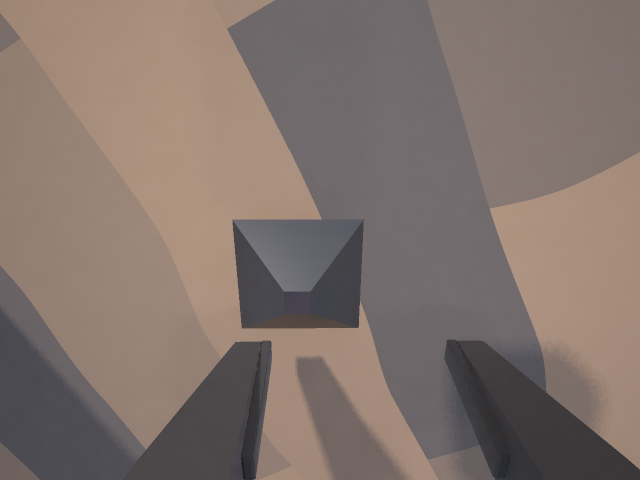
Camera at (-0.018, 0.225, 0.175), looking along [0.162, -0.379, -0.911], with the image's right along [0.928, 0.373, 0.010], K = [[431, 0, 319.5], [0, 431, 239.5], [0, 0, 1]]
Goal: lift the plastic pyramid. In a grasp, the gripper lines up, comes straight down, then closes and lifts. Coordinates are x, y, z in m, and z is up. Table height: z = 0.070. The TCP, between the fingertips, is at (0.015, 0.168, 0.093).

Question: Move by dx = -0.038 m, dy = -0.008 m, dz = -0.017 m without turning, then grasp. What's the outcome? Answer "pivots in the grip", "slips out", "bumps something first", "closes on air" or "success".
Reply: bumps something first

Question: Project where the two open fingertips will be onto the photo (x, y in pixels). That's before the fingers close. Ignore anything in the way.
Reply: (131, 288) and (286, 288)

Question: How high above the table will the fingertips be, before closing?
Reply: 0.006 m
